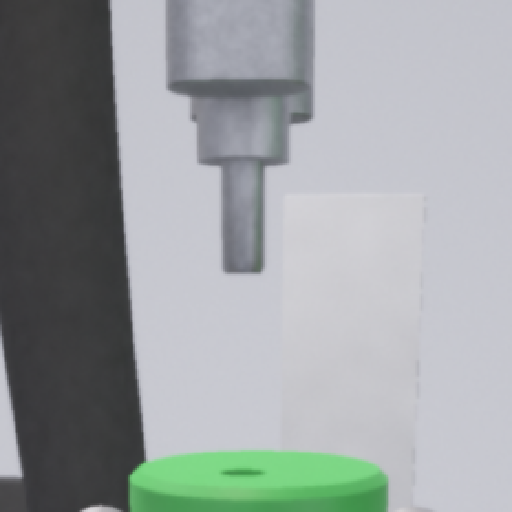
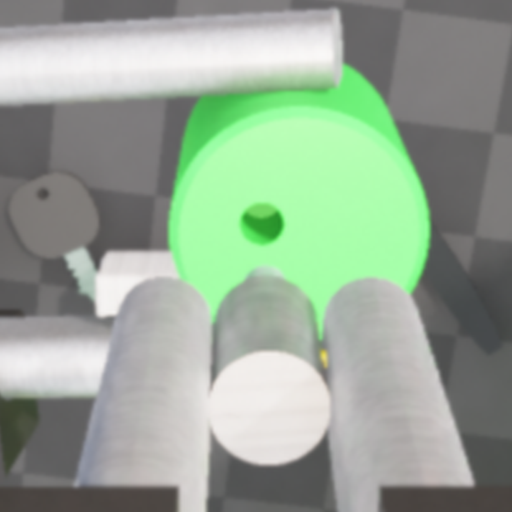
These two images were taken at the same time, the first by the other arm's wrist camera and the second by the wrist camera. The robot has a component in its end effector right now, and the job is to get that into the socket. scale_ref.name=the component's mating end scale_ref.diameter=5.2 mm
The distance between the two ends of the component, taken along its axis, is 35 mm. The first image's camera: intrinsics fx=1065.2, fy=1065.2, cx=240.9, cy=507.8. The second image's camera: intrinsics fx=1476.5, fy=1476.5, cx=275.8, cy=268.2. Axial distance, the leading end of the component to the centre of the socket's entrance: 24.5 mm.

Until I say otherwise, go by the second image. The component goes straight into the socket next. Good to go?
Yes. It's lined up and straight, so slide it straight in.
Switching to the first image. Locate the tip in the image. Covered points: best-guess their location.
(243, 274)
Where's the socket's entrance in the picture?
(243, 472)
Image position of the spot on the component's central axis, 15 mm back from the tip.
(243, 144)
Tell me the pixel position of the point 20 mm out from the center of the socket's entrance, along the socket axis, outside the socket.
(243, 311)
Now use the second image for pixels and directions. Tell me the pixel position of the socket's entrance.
(262, 223)
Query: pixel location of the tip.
(264, 285)
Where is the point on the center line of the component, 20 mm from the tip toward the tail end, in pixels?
(267, 349)
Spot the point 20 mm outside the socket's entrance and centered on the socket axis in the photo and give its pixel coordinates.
(264, 272)
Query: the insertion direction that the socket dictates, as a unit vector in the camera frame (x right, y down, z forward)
[-0.02, -0.31, 0.95]
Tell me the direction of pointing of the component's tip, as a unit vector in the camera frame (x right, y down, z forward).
[-0.02, -0.31, 0.95]
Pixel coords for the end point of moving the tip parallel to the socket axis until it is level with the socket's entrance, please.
(262, 223)
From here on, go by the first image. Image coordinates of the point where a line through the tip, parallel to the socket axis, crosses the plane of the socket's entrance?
(243, 472)
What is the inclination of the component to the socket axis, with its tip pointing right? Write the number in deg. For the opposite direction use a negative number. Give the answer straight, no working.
0
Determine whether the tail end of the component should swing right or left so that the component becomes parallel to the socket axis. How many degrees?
0°
